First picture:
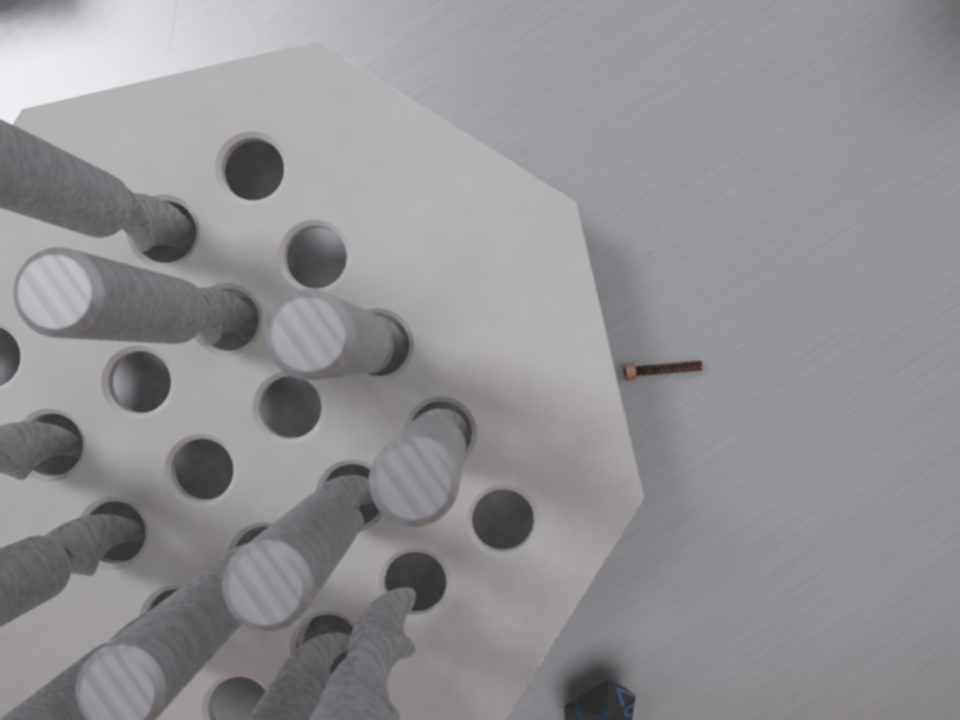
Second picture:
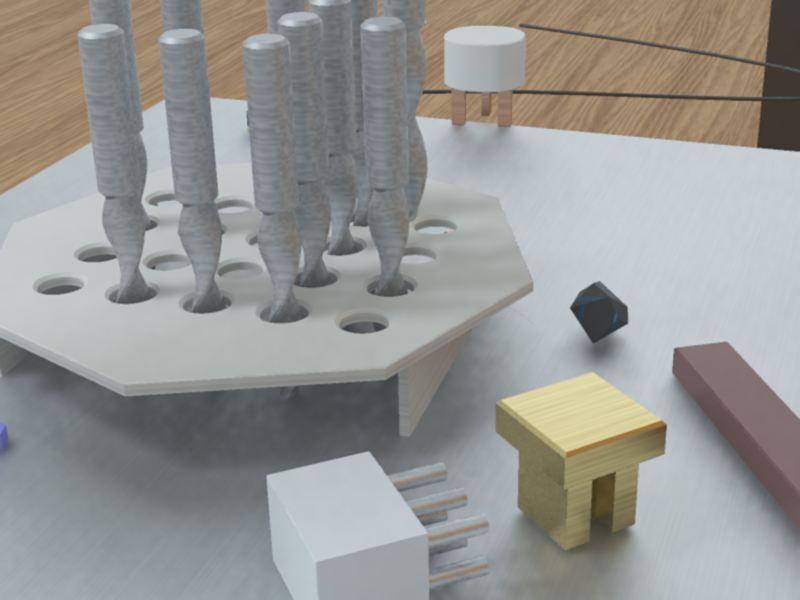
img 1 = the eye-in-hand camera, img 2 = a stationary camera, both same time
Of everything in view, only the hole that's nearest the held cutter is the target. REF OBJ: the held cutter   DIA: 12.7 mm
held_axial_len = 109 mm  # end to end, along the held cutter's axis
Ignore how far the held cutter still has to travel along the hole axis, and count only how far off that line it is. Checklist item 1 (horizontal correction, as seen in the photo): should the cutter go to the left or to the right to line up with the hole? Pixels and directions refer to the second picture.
Right

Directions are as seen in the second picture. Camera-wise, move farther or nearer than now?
Farther

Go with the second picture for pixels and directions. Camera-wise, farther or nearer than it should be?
Nearer

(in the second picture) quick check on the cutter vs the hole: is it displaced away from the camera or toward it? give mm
toward the camera, 3.6 mm
